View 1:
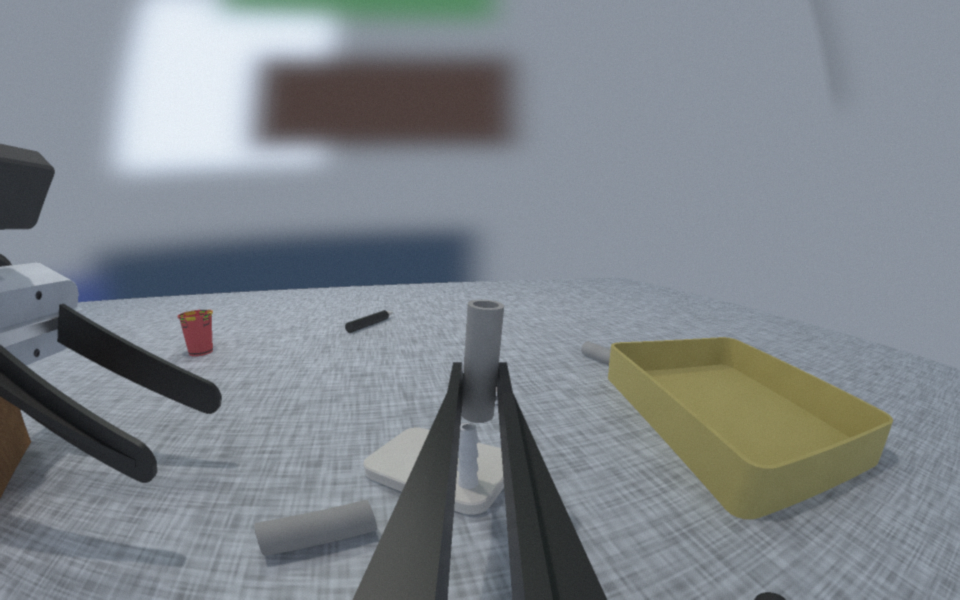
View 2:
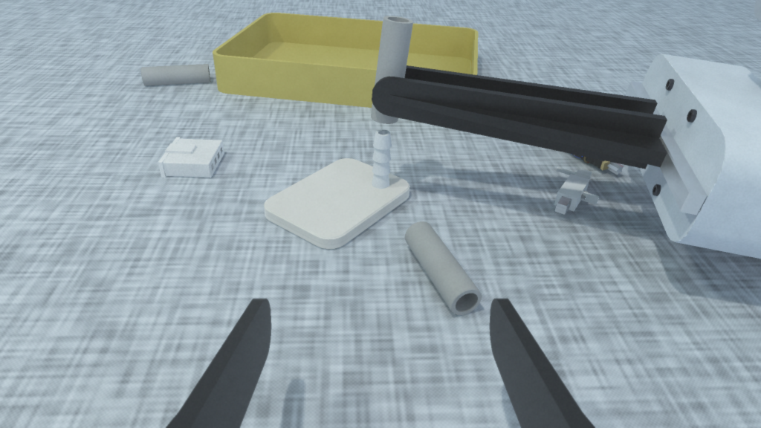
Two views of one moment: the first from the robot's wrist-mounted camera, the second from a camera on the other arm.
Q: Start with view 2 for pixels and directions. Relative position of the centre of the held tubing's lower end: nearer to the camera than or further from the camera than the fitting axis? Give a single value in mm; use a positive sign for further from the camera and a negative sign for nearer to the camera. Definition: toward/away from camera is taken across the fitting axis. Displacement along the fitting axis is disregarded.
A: 3.9
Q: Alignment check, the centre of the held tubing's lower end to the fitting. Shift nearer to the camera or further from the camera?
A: nearer
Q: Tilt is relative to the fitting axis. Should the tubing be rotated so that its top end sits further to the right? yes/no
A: no
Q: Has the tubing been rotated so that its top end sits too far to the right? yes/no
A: yes
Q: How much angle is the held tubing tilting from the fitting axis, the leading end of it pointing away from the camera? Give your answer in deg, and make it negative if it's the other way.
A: -3
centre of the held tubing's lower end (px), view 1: [477, 414]
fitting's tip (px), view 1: [467, 426]
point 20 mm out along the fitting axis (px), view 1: [466, 379]
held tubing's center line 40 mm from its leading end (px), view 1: [485, 316]
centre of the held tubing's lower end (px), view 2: [384, 118]
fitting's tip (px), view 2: [382, 132]
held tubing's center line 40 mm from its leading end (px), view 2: [396, 30]
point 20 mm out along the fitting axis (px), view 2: [384, 91]
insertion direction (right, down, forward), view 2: [-0.04, 0.83, 0.56]
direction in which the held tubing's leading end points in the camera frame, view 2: [-0.13, 0.85, 0.52]
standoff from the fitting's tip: 5.2 mm
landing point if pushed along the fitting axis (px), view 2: [383, 129]
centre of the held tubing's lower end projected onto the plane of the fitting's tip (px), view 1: [477, 426]
